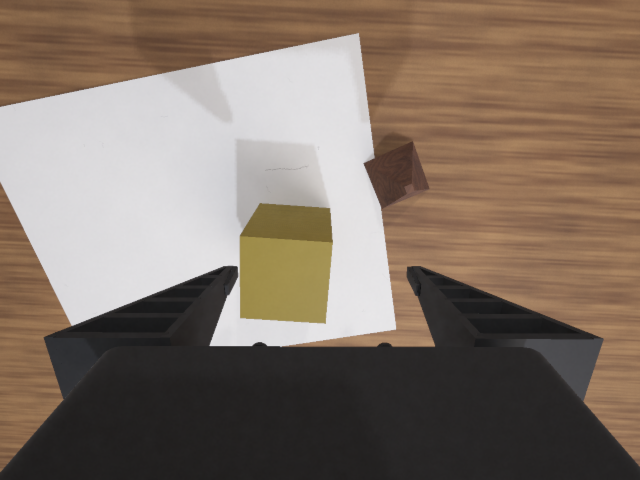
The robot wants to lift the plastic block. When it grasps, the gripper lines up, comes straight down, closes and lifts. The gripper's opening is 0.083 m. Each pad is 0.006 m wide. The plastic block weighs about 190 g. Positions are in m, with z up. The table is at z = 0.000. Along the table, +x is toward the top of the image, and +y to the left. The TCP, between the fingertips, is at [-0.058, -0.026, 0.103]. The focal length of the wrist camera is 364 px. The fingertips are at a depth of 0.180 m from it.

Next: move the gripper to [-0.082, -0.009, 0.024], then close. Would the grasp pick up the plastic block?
Yes.

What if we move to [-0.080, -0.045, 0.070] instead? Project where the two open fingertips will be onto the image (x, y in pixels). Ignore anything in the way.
[284, 279] and [423, 279]

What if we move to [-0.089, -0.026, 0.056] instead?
[257, 283] and [386, 283]

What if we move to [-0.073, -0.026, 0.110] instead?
[237, 305] and [407, 305]

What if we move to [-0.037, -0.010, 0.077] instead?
[216, 215] and [369, 215]

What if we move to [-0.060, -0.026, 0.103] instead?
[238, 275] and [406, 275]

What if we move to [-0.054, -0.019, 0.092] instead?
[229, 254] and [390, 255]

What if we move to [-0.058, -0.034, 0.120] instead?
[248, 287] and [433, 287]

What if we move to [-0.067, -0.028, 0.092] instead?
[248, 276] and [404, 276]
